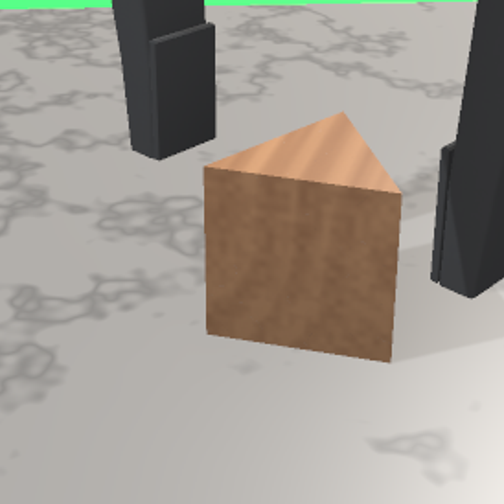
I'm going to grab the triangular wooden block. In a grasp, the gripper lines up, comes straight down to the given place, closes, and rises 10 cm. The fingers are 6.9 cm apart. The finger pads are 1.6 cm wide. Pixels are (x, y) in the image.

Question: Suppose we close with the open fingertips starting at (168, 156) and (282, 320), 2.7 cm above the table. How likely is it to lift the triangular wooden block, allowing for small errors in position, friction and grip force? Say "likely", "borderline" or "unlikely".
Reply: borderline
